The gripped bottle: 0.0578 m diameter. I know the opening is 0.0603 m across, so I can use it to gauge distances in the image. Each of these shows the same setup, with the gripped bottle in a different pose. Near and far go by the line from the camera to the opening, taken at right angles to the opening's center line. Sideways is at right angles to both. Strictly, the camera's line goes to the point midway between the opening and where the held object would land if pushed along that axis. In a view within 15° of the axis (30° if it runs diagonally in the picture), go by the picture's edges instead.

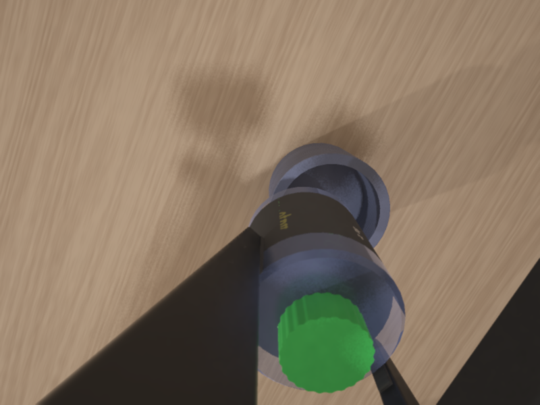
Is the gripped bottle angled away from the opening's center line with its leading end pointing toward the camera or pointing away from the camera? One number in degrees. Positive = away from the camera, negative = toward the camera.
-3

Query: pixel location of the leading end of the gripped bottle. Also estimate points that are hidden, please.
(301, 237)

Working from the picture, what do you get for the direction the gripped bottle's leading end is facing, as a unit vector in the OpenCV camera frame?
[-0.01, -0.32, 0.95]

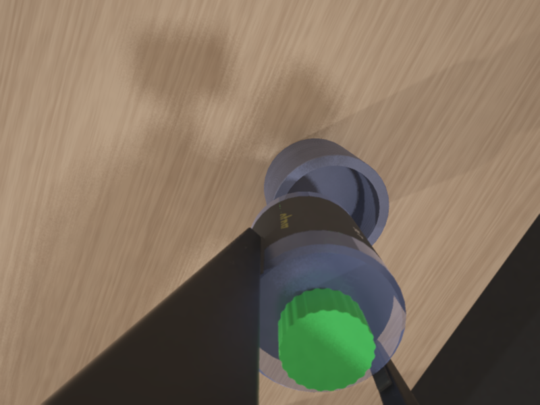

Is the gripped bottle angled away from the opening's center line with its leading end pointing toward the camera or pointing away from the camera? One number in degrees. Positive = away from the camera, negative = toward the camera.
6

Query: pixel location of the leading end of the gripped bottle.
(302, 242)

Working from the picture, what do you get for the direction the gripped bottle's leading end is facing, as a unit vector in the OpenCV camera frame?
[0.00, -0.26, 0.96]

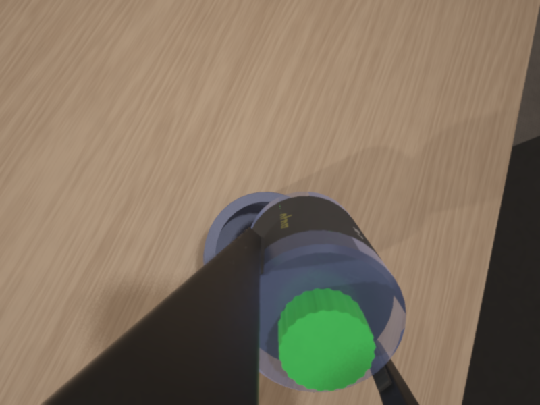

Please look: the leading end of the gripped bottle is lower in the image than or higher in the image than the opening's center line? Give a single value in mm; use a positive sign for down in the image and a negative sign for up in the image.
-4.4

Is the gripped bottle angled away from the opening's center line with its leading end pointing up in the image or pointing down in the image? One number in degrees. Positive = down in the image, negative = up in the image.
-28

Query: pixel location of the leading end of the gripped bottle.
(302, 242)

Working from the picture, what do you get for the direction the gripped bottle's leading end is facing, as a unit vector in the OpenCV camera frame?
[0.00, -0.26, 0.96]

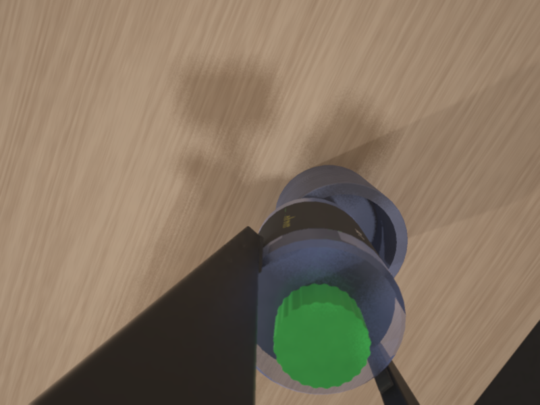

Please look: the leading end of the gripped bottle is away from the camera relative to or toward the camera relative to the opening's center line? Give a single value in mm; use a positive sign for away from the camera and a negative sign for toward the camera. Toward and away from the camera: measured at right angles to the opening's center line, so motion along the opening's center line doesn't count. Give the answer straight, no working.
-7.2

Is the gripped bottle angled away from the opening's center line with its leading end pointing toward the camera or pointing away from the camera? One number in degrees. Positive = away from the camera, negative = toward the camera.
5

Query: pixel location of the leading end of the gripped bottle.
(309, 249)

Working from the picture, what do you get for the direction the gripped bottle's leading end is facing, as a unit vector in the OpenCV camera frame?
[0.06, -0.20, 0.98]

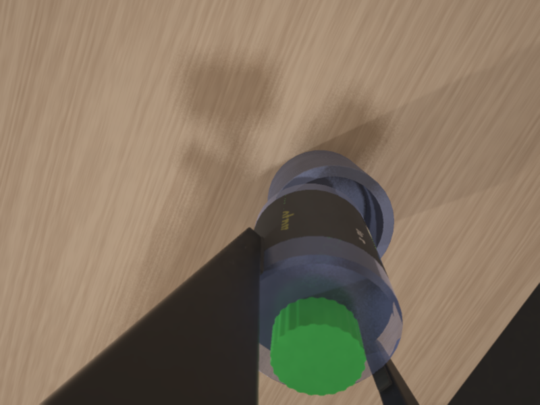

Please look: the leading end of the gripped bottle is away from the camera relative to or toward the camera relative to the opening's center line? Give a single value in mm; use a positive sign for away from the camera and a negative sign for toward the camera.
-6.8

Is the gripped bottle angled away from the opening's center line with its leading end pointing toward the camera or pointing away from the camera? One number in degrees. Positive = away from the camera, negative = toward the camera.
-3

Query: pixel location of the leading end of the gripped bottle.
(309, 233)

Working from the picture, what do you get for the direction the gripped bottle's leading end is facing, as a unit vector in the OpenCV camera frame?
[0.07, -0.37, 0.93]

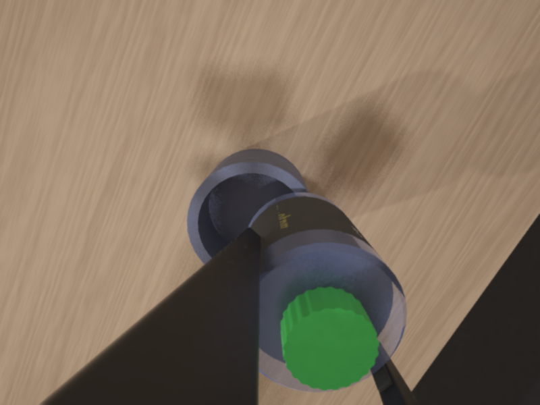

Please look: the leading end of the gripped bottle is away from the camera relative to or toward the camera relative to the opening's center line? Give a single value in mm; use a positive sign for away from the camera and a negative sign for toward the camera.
7.2

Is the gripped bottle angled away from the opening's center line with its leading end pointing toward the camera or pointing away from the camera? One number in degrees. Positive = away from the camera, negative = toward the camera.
1

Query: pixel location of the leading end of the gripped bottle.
(298, 243)

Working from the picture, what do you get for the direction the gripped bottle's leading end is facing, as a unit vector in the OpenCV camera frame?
[-0.04, -0.25, 0.97]

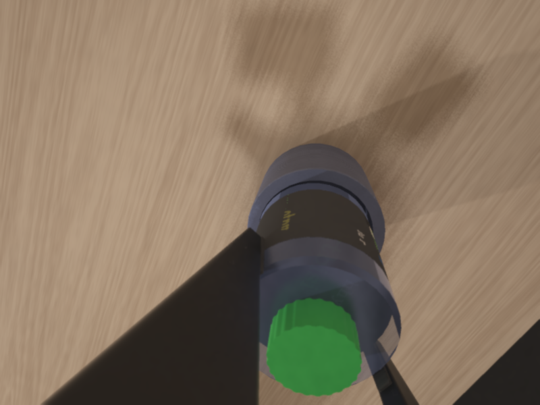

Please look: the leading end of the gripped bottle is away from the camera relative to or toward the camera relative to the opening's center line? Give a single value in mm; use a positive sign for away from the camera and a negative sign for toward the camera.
-0.8

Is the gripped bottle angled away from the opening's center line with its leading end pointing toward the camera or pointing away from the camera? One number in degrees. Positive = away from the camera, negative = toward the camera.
0

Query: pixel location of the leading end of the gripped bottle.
(313, 233)

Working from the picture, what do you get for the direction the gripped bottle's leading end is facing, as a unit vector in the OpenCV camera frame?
[0.11, -0.38, 0.92]

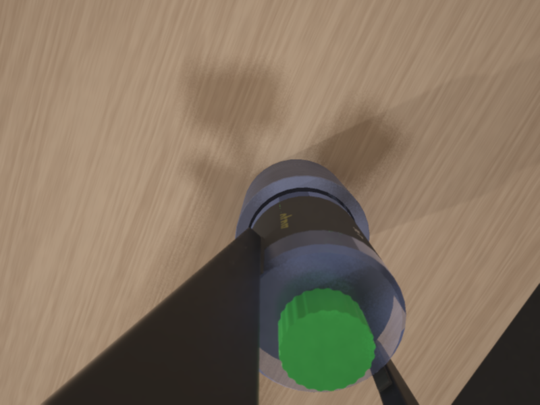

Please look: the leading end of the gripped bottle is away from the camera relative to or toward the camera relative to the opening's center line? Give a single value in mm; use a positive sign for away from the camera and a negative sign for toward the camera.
0.0

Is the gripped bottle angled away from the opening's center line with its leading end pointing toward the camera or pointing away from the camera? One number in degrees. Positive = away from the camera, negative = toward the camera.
0

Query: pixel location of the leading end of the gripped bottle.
(302, 242)

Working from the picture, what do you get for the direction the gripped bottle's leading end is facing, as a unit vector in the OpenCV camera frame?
[0.00, -0.26, 0.96]
